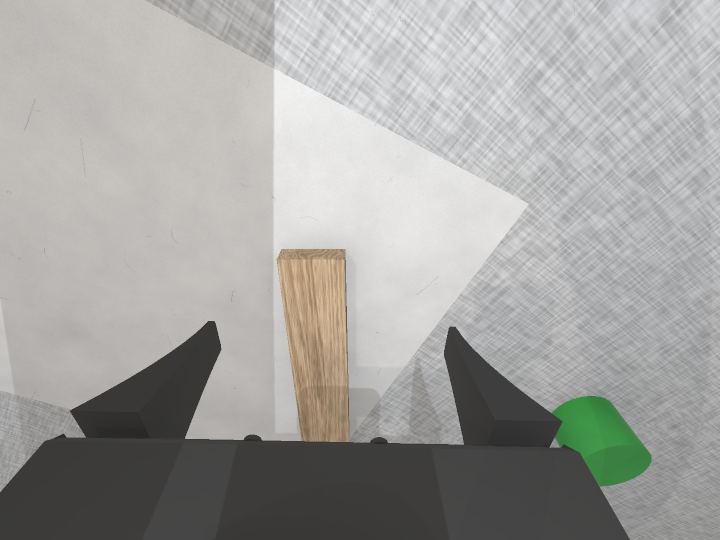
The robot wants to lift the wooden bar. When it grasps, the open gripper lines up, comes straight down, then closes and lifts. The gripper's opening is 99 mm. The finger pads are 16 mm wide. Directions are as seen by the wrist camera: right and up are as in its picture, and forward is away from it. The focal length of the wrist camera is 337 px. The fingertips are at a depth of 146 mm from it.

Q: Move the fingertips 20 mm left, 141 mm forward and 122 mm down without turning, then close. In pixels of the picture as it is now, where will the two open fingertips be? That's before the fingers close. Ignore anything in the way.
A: (263, 445) and (380, 448)

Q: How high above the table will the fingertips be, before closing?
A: 7 mm

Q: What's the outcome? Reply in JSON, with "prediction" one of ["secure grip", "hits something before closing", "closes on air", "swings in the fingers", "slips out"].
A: {"prediction": "secure grip"}

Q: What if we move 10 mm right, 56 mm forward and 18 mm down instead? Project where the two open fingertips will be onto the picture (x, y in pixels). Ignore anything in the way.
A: (274, 347) and (438, 351)

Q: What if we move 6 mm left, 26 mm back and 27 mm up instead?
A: (170, 273) and (447, 280)
